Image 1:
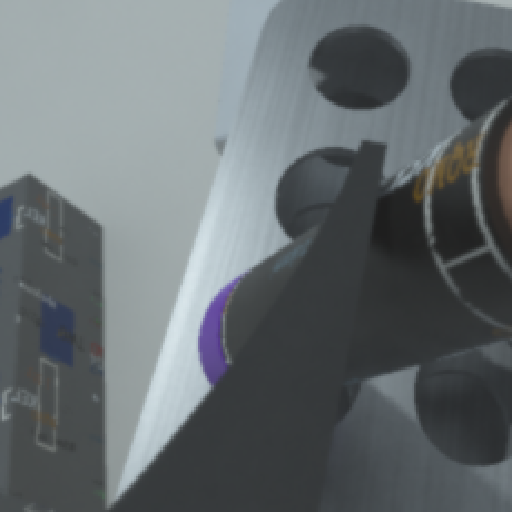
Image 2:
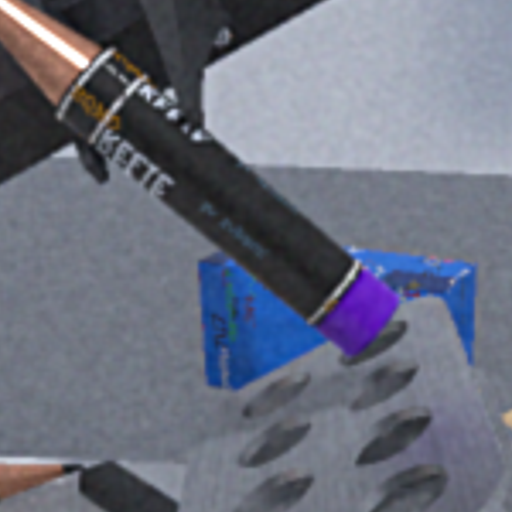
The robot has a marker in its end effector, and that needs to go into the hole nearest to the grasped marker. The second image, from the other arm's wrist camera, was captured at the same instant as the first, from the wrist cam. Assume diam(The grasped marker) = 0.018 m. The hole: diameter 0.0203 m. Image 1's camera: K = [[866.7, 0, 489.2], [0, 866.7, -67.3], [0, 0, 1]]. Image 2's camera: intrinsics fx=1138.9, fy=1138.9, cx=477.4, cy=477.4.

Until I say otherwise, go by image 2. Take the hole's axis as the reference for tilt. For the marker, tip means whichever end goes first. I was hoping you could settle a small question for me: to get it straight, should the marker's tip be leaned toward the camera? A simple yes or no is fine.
No
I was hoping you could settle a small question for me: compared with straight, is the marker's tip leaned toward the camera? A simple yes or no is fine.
Yes
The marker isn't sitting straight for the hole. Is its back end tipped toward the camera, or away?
Away
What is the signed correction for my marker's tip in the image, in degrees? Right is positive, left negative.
-19.2°
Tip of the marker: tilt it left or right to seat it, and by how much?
Left by 19.2°
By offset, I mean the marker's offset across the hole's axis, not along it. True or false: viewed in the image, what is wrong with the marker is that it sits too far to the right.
True
